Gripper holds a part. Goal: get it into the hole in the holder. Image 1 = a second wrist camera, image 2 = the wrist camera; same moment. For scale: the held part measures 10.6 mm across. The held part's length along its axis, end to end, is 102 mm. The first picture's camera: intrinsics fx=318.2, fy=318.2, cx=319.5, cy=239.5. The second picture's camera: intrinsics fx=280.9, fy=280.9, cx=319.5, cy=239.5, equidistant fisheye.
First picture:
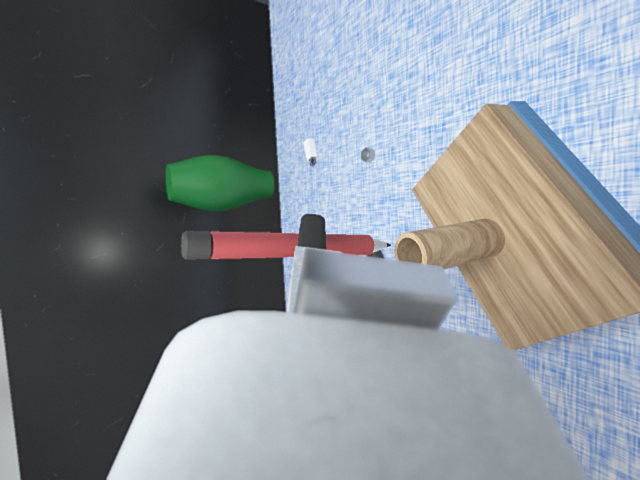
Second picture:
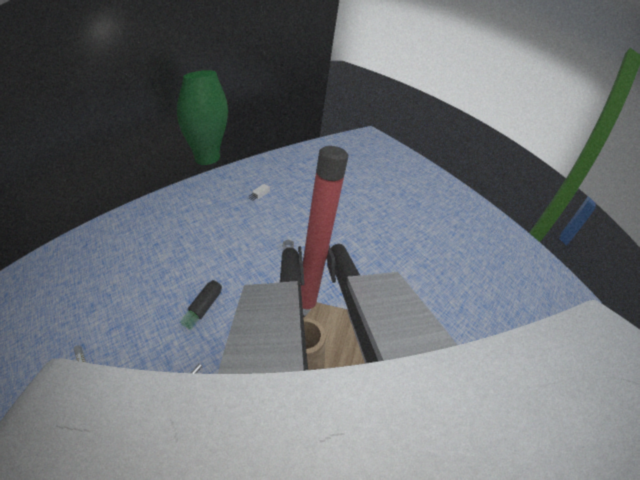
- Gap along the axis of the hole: 5 mm
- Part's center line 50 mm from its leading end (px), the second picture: [315, 256]

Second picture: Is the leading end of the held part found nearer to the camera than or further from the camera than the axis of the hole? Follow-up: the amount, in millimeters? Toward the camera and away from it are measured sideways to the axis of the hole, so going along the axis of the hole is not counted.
Further, 10 mm

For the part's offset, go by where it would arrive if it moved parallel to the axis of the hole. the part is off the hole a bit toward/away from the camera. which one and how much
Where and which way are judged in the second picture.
away, 10 mm
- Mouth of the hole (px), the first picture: [408, 254]
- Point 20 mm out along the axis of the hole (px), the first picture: [378, 261]

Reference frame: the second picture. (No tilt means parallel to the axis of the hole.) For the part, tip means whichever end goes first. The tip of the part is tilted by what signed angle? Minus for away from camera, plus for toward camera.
+2.7°
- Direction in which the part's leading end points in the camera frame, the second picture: [-0.14, 0.75, 0.65]
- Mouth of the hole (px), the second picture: [305, 334]
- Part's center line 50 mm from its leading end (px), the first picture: [307, 245]

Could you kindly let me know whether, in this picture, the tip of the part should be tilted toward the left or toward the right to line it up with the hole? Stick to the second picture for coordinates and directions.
The tip should be tilted toward the right.
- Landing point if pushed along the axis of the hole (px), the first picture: [397, 243]
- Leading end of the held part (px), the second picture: [304, 316]
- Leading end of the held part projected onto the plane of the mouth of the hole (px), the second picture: [304, 320]
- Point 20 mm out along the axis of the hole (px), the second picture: [303, 318]
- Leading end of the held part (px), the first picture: [390, 245]
